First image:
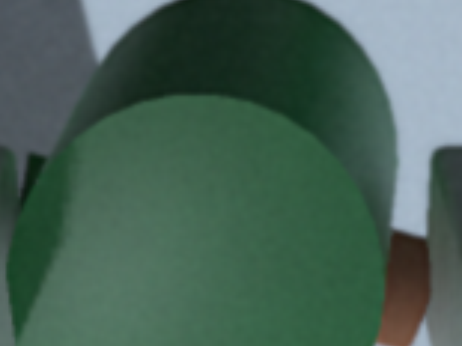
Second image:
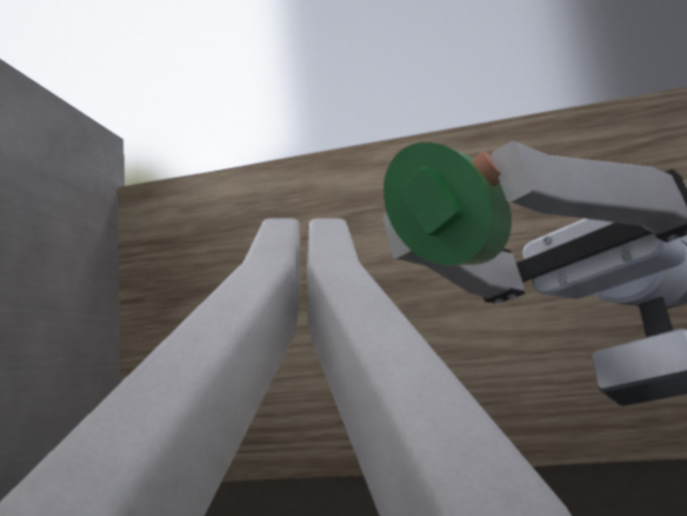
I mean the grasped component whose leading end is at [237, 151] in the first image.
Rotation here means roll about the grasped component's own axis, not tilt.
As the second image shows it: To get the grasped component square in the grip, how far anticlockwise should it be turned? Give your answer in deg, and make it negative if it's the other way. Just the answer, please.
-14
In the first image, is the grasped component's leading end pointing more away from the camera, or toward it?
away
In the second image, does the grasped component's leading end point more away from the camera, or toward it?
toward
